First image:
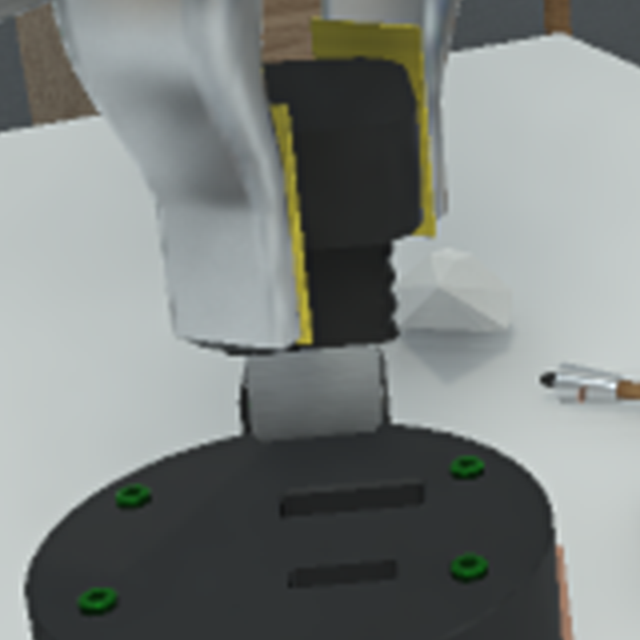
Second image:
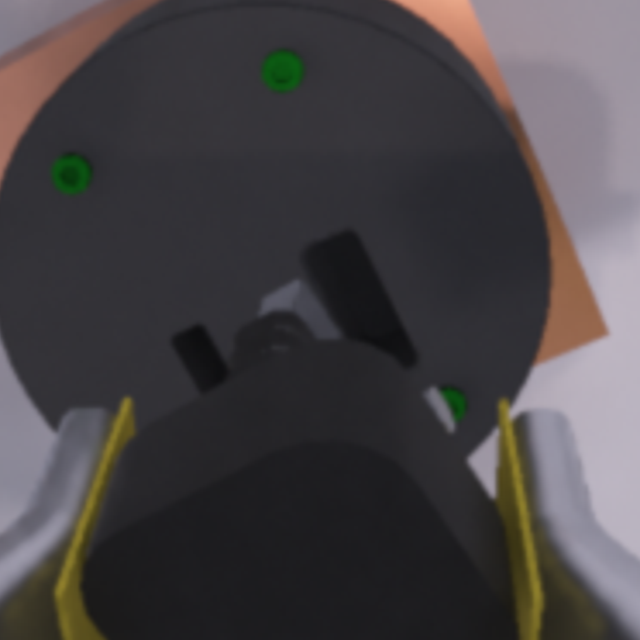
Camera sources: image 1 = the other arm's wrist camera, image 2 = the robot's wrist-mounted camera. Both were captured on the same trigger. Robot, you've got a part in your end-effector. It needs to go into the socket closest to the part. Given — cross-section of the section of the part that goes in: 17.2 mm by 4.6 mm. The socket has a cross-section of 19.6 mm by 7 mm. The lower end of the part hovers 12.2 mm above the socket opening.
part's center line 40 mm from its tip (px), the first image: (296, 145)
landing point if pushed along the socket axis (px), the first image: (327, 510)

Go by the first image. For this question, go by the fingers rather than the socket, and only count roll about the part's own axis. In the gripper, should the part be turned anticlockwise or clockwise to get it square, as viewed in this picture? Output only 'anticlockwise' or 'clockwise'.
clockwise

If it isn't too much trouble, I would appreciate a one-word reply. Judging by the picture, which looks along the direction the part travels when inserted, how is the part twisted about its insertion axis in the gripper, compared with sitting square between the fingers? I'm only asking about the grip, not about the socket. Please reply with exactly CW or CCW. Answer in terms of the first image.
CCW
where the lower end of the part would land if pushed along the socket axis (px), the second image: (326, 298)
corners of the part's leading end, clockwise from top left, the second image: (270, 297), (302, 279), (375, 385), (344, 401)
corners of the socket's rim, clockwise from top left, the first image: (281, 491), (423, 479), (423, 503), (277, 515)
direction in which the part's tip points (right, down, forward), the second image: [0.00, -0.48, 0.88]
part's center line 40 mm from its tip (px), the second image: (305, 573)

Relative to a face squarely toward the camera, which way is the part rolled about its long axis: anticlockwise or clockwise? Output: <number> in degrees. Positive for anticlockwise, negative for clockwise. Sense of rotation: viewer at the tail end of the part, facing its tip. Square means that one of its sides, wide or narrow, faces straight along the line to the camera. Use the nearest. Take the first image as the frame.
+1
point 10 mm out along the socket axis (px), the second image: (363, 345)

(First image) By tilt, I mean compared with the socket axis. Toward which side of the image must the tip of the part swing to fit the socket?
Right

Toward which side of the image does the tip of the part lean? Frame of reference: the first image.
Left

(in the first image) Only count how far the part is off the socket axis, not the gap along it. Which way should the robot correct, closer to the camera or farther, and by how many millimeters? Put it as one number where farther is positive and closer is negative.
+3 mm

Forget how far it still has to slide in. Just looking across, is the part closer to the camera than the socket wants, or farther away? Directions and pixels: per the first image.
closer
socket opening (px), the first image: (351, 497)

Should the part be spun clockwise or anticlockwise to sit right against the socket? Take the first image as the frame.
clockwise

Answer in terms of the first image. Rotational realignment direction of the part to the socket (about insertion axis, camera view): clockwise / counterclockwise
clockwise
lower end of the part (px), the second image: (323, 342)
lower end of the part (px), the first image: (317, 429)
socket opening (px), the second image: (362, 309)

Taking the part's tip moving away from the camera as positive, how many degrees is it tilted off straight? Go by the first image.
2°

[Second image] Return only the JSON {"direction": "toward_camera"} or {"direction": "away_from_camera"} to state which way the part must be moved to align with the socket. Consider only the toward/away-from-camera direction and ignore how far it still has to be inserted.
{"direction": "away_from_camera"}
